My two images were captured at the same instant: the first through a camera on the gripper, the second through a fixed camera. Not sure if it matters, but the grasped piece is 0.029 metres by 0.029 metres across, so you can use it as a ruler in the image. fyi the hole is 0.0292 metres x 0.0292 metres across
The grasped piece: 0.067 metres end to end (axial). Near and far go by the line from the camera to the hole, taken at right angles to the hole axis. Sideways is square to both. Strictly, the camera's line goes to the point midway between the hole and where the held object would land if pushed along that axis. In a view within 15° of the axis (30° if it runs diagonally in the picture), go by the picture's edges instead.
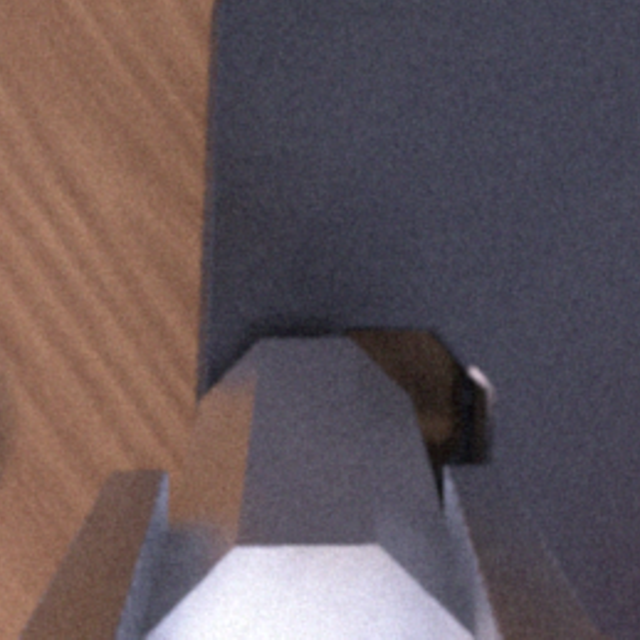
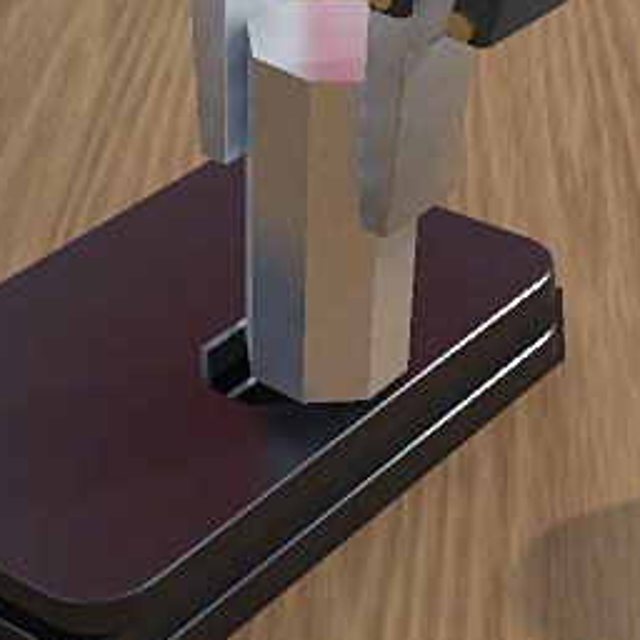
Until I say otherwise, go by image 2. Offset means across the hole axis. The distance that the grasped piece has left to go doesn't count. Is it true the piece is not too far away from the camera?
Yes

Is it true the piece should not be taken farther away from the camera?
No

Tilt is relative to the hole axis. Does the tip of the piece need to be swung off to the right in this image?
Yes.

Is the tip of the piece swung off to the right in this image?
No.

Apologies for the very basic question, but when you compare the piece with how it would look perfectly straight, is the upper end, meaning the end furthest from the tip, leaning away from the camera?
No

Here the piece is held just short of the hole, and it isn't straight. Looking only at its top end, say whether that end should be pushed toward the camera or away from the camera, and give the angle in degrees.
Away from the camera, 3°

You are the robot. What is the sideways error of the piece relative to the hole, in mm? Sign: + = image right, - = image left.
+8.4 mm
